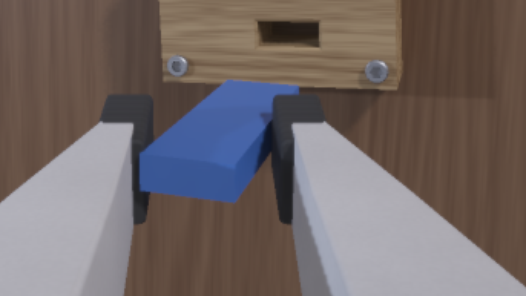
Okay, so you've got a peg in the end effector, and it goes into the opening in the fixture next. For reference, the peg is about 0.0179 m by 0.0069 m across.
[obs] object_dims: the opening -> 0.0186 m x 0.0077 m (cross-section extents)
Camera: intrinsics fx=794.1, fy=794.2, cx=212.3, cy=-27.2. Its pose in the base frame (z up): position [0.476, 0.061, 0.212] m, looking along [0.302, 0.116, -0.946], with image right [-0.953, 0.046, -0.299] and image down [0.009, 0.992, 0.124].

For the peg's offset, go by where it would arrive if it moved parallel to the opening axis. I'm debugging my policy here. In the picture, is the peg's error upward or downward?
Downward
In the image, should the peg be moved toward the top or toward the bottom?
Top
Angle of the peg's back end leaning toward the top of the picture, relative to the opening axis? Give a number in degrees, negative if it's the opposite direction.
+1
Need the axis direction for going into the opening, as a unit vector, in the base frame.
[0.00, 0.00, -1.00]
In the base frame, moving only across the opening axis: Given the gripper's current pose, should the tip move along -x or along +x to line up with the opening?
+x
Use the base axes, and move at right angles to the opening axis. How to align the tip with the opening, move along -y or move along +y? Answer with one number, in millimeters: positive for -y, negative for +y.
+6.2
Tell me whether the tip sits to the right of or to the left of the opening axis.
right
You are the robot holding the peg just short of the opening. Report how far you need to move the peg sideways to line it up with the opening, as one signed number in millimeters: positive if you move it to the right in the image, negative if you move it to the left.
-3.4 mm
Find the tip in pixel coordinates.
(262,96)
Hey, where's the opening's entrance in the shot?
(287,35)
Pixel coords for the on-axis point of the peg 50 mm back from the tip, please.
(197,166)
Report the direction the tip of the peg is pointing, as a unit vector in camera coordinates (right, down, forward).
[0.30, -0.11, 0.95]
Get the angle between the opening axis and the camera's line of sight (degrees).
17 degrees
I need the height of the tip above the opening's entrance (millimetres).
44.8 mm
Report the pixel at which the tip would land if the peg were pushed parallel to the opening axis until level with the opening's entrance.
(298,55)
